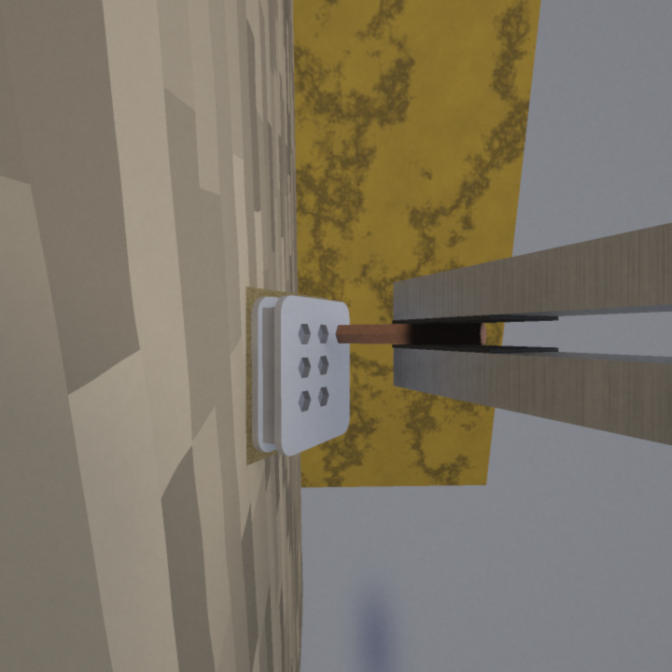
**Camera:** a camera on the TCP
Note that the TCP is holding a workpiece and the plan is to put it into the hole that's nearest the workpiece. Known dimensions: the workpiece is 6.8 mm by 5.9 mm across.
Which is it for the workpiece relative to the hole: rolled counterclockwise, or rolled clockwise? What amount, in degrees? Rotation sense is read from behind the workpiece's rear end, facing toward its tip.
0°

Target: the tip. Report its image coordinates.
(339, 334)

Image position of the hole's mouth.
(323, 334)

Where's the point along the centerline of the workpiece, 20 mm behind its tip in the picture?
(399, 334)

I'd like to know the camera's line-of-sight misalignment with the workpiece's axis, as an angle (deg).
61°

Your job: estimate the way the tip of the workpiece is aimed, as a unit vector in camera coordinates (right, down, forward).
[-0.87, 0.00, 0.49]

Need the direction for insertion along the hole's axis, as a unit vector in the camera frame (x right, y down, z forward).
[-0.87, 0.00, 0.49]

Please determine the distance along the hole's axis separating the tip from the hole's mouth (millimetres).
6.1 mm

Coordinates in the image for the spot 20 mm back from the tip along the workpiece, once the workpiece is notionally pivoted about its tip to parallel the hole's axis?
(399, 333)

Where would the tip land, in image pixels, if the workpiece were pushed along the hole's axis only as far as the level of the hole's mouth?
(323, 334)
